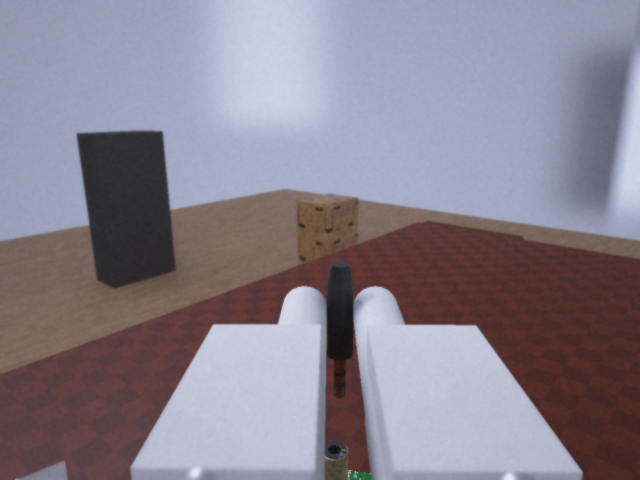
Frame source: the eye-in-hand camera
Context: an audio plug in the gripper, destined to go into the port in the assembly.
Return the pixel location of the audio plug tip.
[339, 396]

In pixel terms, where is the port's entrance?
[334, 449]

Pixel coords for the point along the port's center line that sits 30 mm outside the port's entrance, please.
[334, 360]

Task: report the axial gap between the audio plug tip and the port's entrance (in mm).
16.1 mm

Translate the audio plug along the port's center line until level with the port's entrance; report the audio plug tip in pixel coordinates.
[339, 441]

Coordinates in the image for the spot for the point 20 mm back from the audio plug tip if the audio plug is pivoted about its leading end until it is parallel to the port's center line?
[339, 335]

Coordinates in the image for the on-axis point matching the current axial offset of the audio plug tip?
[334, 403]

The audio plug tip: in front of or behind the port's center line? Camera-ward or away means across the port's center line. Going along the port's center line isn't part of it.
Behind

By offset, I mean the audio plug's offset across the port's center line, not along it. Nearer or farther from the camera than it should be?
farther

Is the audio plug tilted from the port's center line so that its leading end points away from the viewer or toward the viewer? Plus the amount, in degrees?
0.0 deg

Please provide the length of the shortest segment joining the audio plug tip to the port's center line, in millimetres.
3.8 mm
